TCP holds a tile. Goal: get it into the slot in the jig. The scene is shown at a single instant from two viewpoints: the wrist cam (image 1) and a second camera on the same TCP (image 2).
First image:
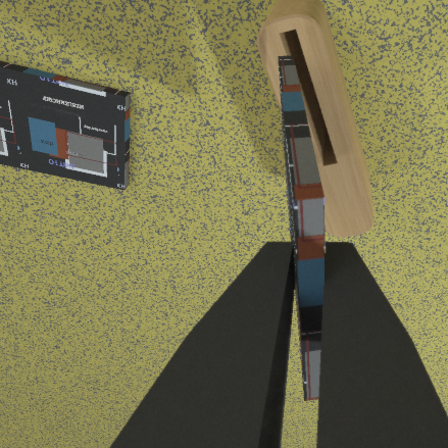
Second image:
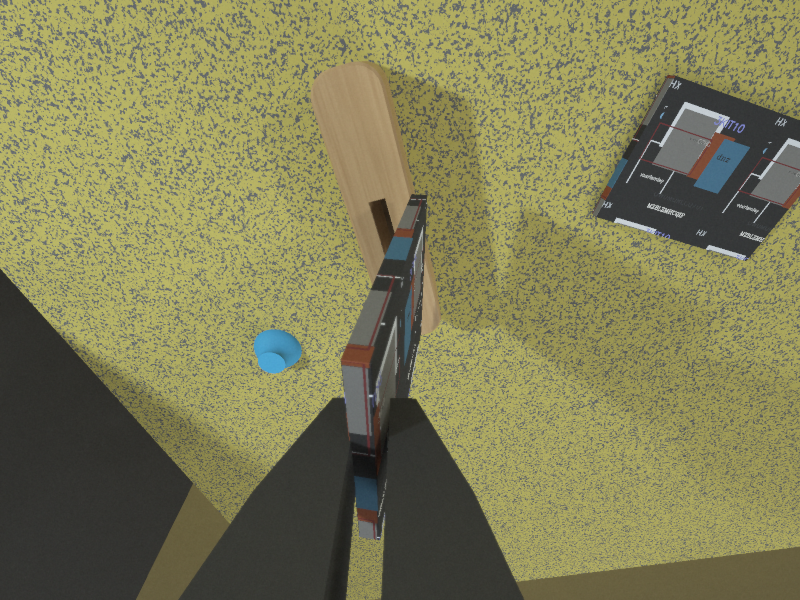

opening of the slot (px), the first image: (310, 104)
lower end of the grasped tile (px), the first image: (289, 131)
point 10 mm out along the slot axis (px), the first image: (309, 114)
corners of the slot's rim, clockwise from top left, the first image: (279, 33), (295, 29), (337, 163), (323, 165)
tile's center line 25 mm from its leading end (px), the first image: (293, 160)
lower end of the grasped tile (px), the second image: (416, 271)
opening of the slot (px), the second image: (397, 270)
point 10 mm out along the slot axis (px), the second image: (397, 280)
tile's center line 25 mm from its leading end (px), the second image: (408, 302)
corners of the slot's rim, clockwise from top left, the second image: (369, 202), (385, 198), (421, 326), (407, 329)
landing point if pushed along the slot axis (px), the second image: (416, 257)
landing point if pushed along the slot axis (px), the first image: (292, 117)
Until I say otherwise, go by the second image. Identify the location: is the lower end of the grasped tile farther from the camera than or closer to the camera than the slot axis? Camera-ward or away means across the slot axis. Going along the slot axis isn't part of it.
closer
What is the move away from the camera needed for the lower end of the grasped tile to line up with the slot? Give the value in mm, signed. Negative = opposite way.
+7
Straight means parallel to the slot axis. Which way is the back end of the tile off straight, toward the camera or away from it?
Away from the camera, by 2°.
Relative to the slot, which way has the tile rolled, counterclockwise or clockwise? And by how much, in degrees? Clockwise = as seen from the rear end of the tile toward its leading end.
15° clockwise
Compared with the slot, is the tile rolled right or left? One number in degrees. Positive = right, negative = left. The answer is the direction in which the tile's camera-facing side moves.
+15
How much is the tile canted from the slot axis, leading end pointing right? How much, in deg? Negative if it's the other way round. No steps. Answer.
+9
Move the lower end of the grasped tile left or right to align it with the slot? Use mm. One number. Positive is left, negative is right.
+9
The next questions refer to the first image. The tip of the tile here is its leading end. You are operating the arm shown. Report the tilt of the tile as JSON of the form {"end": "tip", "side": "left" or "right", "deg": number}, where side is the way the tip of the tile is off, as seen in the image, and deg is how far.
{"end": "tip", "side": "left", "deg": 9}
